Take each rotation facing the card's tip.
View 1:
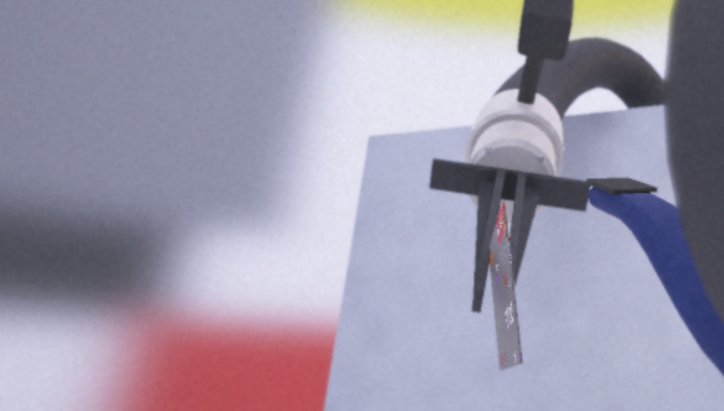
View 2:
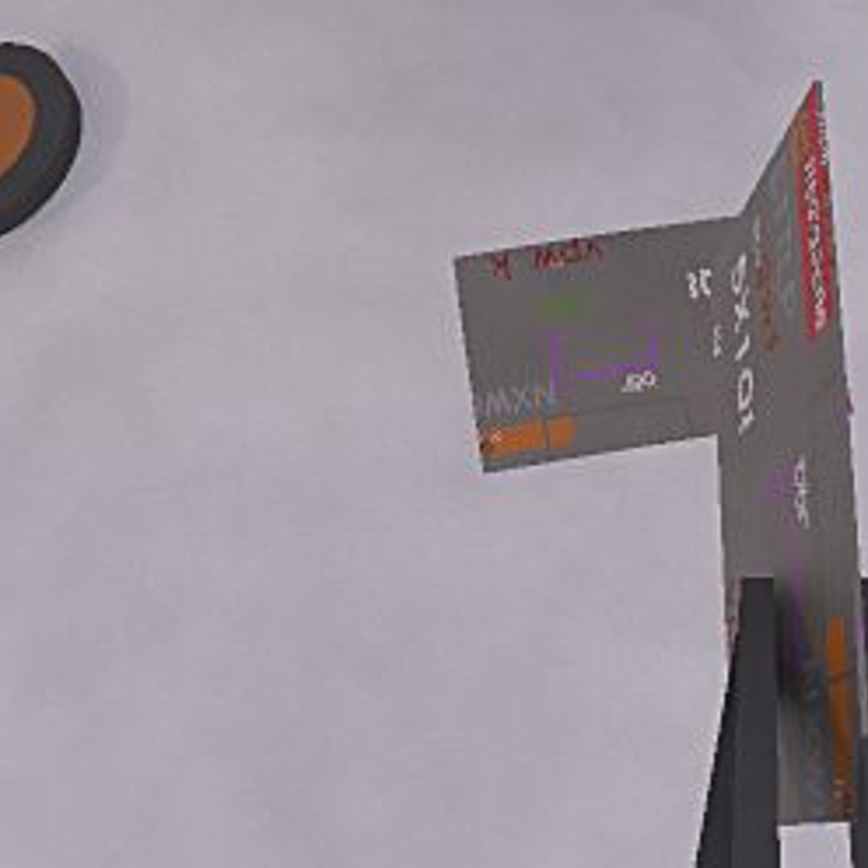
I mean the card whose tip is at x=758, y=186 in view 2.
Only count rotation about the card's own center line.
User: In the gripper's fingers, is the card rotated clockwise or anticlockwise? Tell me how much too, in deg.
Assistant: anticlockwise, 15°

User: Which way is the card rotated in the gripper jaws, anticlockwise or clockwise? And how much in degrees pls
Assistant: anticlockwise, 15°
